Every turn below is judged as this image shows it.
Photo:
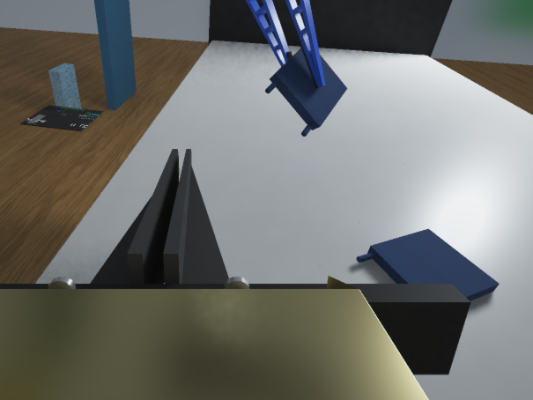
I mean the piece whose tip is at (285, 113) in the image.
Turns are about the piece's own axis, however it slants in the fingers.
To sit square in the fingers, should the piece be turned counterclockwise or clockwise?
clockwise
